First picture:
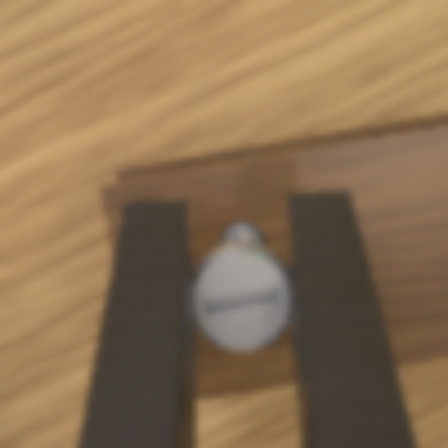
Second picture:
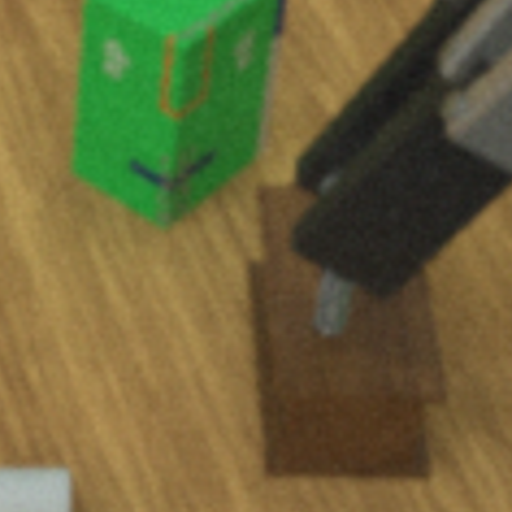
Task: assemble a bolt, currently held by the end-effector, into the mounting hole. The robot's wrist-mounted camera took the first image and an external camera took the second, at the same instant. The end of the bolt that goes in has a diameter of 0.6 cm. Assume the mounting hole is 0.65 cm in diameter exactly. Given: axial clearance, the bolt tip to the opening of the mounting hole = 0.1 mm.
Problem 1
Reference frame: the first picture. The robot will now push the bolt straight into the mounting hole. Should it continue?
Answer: Yes. It's lined up and straight, so guide it straight in.

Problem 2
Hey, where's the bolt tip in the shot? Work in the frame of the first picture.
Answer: (241, 245)

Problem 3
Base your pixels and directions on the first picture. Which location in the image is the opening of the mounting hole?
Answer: (242, 245)

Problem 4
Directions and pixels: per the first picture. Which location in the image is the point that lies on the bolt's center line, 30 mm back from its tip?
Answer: (241, 291)

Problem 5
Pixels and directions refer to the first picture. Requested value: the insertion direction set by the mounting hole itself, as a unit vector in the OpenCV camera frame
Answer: [-0.02, -0.09, 1.00]

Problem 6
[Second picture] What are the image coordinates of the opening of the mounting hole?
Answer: (330, 324)

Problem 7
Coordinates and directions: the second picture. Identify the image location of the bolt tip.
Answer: (330, 324)

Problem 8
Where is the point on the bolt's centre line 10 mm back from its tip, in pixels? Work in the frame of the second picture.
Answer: (336, 287)

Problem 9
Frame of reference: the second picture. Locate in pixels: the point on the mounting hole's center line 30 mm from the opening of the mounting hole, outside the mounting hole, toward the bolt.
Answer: (350, 208)

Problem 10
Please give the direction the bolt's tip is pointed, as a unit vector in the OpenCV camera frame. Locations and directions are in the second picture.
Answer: [-0.07, 0.77, 0.63]

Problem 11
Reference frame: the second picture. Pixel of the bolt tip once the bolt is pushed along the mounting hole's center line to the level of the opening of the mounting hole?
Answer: (330, 325)

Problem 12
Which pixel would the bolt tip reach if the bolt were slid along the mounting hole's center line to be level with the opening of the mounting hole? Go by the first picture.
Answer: (241, 245)
